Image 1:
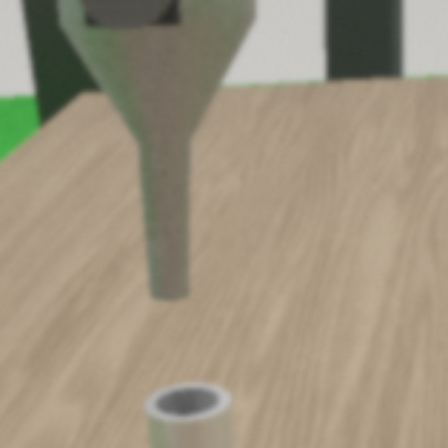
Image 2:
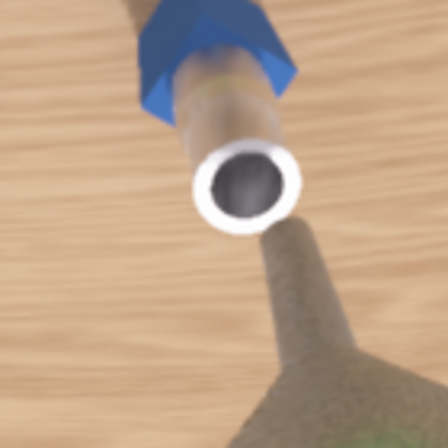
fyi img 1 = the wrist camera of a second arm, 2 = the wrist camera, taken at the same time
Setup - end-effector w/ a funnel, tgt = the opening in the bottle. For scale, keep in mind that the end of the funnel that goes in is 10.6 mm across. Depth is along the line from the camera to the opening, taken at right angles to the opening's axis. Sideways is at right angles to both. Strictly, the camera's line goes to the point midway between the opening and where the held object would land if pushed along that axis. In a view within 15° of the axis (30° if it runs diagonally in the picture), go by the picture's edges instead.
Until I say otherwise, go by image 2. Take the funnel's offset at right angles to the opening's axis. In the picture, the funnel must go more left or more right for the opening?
More left
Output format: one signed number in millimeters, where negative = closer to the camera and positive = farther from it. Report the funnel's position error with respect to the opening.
-1.6
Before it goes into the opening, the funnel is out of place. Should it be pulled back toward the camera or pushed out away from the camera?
Pushed out
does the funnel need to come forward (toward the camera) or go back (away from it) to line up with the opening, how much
back, 1.6 mm
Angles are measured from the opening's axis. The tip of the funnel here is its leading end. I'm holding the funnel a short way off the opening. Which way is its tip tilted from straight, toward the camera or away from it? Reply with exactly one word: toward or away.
toward
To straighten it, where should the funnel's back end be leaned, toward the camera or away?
It should be leaned toward the camera.
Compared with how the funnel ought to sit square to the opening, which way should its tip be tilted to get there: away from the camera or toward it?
Away from the camera
